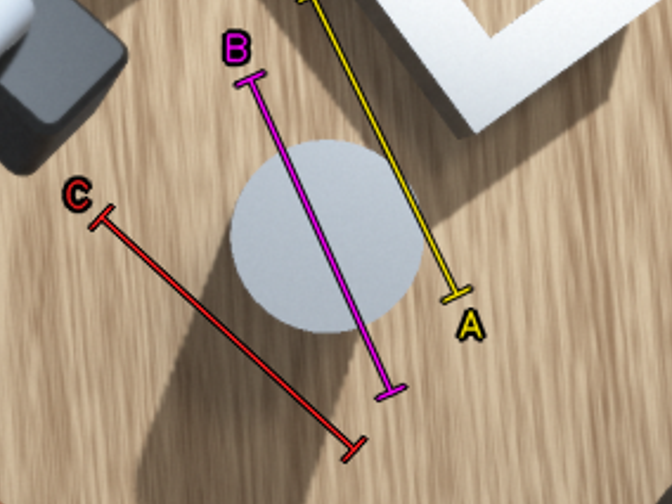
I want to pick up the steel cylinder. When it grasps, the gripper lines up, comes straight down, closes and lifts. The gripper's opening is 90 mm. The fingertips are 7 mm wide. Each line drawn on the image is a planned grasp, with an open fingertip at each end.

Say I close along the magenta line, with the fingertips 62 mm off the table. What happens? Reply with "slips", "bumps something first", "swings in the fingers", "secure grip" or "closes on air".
secure grip
